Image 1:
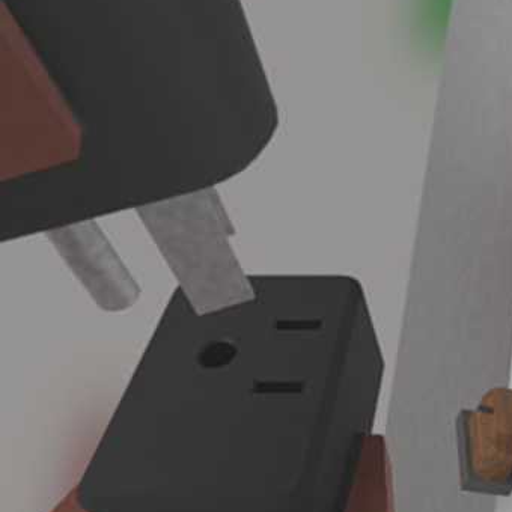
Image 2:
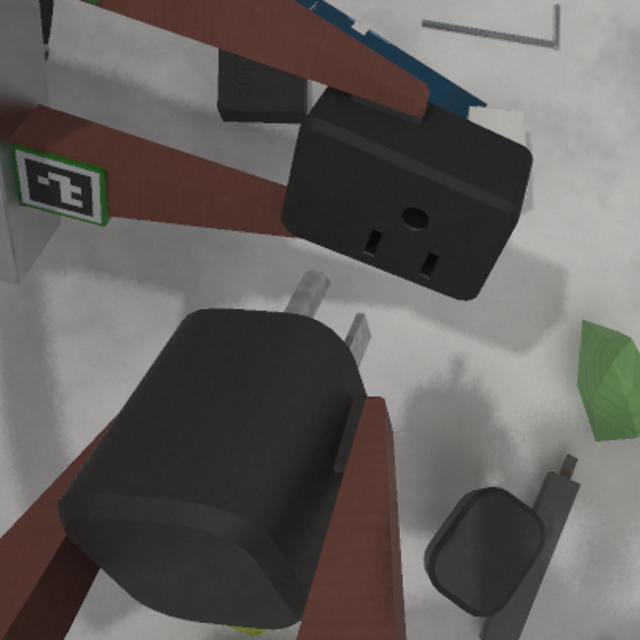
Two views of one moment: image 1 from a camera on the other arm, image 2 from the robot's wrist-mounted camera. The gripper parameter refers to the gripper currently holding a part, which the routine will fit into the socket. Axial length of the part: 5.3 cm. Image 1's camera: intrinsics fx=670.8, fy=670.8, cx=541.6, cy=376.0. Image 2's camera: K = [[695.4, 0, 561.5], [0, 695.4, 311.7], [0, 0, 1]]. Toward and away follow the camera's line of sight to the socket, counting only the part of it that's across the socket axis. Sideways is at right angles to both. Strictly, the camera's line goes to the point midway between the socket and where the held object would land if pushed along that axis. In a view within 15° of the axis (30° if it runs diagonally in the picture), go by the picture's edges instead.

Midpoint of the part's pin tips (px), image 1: (173, 283)
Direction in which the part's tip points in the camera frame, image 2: [0.10, -0.70, 0.70]
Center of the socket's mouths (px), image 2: (407, 238)
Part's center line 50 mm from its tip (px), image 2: (198, 558)
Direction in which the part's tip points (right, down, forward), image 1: [0.01, 0.62, 0.78]

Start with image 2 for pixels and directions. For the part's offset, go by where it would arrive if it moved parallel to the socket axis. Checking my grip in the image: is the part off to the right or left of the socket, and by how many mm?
Left, 9.2 mm

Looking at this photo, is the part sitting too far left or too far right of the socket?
It's sitting too far left.
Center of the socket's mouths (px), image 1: (255, 352)
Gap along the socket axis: 23.3 mm
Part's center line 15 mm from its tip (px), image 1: (108, 175)
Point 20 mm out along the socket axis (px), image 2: (380, 305)

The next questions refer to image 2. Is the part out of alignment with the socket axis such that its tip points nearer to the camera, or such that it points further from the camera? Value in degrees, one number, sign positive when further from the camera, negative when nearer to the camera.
1

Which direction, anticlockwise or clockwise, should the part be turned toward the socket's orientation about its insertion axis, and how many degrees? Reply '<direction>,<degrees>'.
clockwise,26
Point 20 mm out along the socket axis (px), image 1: (203, 253)
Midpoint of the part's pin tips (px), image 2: (325, 301)
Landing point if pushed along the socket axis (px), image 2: (364, 223)
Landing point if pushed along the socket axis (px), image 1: (243, 401)
